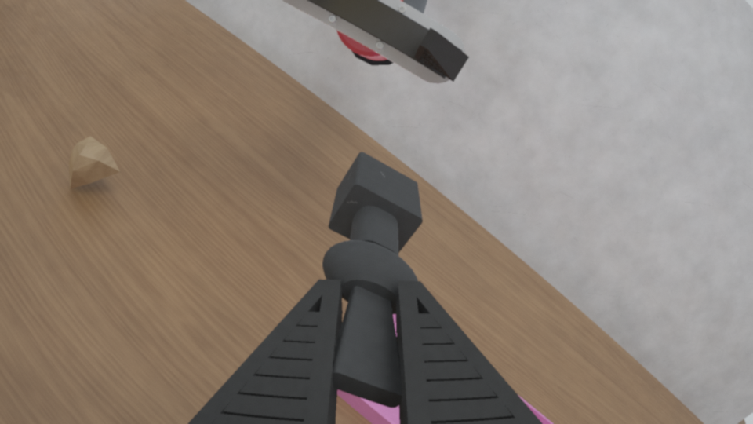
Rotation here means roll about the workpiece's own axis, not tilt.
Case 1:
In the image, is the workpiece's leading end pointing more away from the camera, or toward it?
away
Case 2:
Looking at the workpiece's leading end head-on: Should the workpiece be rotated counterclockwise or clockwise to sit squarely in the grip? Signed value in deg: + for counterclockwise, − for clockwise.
-29.5
